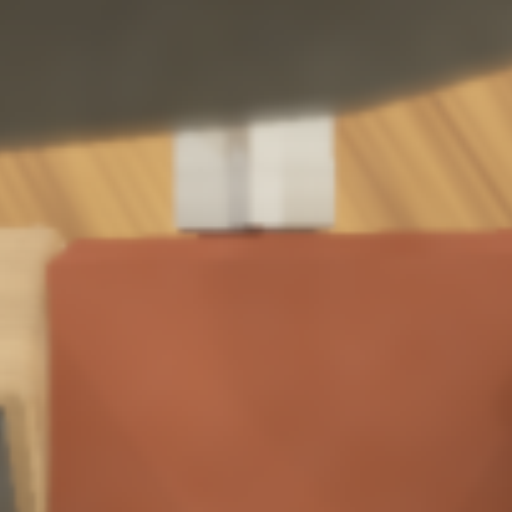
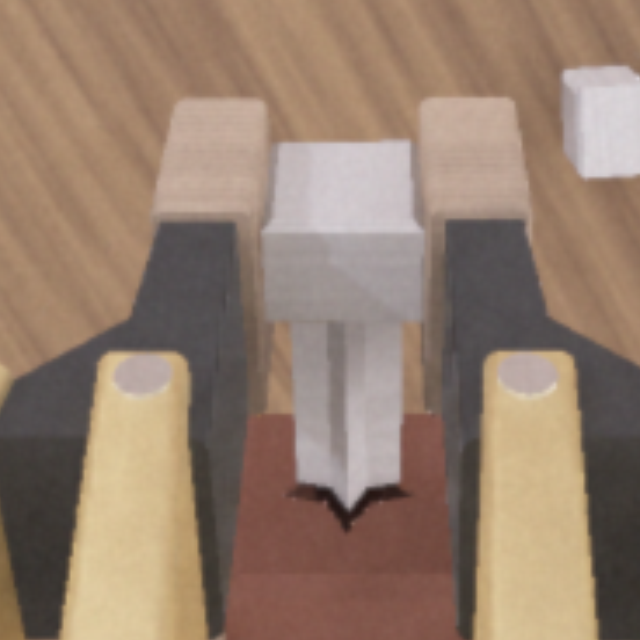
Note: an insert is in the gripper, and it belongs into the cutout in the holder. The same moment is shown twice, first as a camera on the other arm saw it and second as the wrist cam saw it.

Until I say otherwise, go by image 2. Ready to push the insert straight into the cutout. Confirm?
Yes. It's lined up and straight, so push it straight in.
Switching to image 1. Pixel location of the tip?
(256, 234)
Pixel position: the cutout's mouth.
(254, 248)
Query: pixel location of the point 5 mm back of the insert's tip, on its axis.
(255, 166)
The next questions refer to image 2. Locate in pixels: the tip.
(349, 471)
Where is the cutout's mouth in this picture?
(347, 478)
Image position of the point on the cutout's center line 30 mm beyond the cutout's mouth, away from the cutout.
(342, 268)
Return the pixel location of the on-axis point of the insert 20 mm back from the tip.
(346, 334)
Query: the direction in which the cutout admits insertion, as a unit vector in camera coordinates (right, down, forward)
[0.03, 0.87, 0.50]
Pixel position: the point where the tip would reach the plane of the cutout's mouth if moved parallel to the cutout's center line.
(349, 477)
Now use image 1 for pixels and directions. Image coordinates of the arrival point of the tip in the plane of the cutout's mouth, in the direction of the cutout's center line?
(256, 248)
